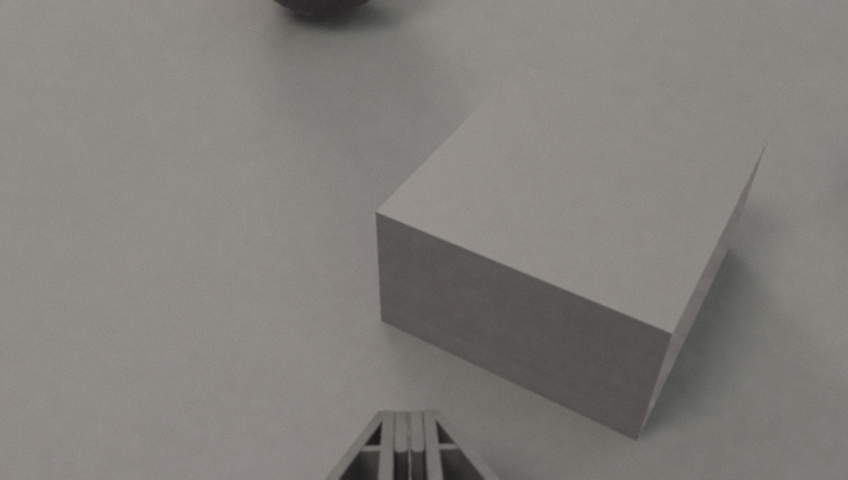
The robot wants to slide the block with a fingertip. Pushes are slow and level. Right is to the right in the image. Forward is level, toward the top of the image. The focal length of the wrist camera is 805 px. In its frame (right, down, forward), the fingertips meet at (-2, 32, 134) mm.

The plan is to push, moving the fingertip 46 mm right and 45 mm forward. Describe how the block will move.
It slides, and turns counterclockwise by about 25° (seen from above).

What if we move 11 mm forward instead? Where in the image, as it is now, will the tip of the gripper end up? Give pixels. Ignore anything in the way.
(410, 382)

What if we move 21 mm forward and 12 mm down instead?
(411, 377)

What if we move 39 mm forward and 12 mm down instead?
(412, 308)

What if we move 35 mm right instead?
(617, 434)
